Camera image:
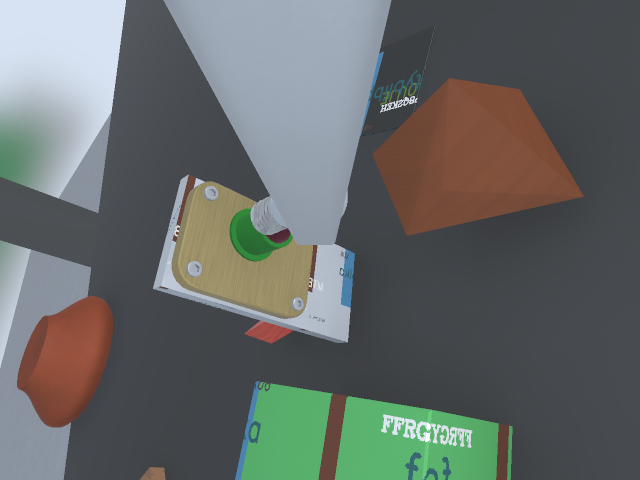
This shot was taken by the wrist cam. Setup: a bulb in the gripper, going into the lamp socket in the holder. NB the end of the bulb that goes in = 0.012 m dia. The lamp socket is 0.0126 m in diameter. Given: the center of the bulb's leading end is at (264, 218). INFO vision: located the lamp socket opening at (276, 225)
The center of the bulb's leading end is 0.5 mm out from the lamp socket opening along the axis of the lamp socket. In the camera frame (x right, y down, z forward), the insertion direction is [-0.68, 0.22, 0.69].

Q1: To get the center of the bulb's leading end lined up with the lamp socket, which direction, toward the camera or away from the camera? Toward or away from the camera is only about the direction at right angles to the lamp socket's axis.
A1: away
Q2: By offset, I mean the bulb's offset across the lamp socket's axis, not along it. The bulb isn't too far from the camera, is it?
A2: No, it isn't.
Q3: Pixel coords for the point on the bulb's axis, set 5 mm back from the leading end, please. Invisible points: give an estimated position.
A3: (273, 214)
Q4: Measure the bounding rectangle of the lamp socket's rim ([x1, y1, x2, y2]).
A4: [261, 207, 291, 243]
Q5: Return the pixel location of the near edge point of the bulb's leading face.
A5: (251, 223)
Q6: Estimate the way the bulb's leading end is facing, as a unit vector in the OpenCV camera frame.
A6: [-0.64, 0.21, 0.73]
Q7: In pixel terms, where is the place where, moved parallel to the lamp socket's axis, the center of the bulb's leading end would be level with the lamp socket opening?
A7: (263, 218)
